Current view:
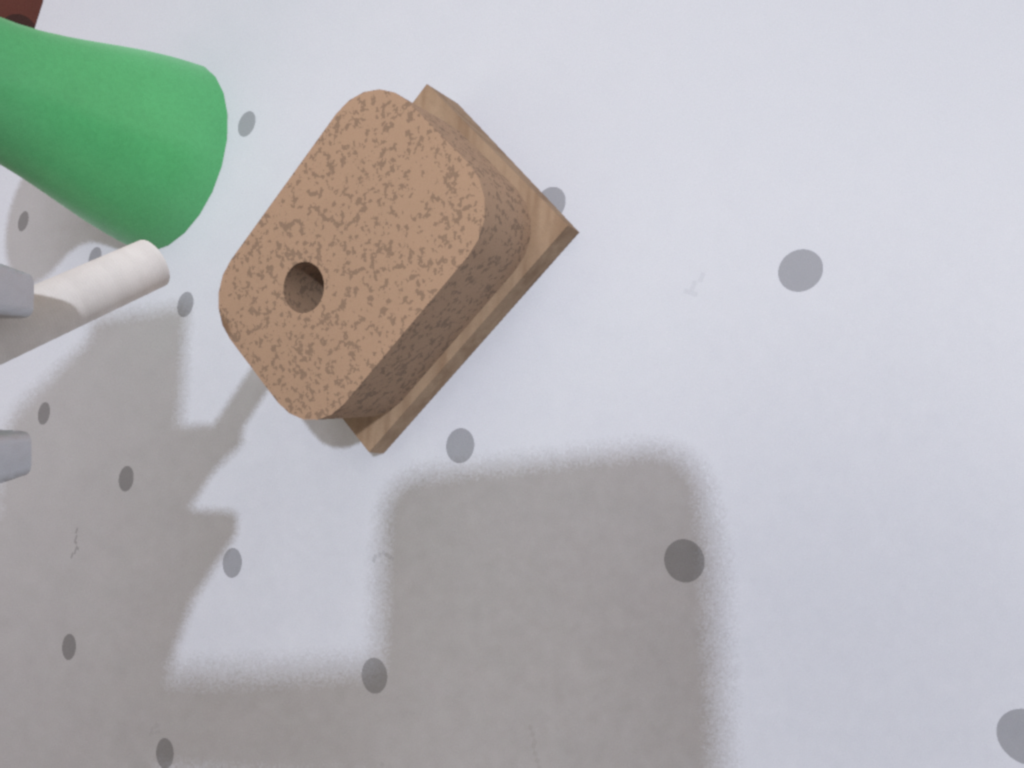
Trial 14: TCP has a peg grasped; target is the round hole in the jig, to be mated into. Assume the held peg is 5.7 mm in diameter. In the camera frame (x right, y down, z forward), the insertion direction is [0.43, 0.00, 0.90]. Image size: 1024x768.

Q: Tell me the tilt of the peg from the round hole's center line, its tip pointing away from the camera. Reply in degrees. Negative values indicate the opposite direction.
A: -6
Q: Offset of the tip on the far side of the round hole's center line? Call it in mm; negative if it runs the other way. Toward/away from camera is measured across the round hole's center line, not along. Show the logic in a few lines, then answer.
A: Tip at [152, 263], round hole at [303, 287]
Gap along the axis ≈ 19.0 mm
Pushed straight in, it lands at [269, 282]
Its miss has a component of 34.7 px away from the camera
Scale that way ≈ 5.83 px/mm
Offset = 34.7 / 5.83 = 6.0 mm
Final answer: 6.0
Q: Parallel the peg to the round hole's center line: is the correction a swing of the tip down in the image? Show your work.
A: Tip at [152, 263]
10 mm back along its center line: [72, 299]
If it were straight, that would be at [71, 250]
The difference has a component of 48.9 px down in the image
At about 9.62 px/mm, that's 48.9 / 9.62 = 5.1 mm
Its tail end leans asin(5.1 / 10) = 31° that way, so its tip points up in the image
Final answer: yes
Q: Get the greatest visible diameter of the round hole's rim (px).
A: 52 px
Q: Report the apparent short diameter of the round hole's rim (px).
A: 40 px
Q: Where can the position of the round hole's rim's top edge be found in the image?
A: [307, 261]
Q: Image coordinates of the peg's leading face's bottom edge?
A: [160, 286]
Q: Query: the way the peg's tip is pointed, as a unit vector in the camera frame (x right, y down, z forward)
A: [0.53, -0.48, 0.70]
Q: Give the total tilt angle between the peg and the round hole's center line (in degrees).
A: 31 degrees
